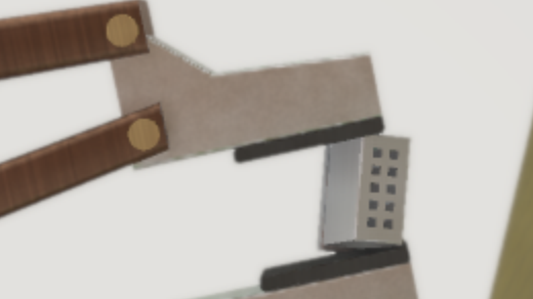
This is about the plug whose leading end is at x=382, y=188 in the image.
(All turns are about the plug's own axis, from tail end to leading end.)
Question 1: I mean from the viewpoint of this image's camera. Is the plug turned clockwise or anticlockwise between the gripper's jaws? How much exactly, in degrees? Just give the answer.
Clockwise, 18 degrees
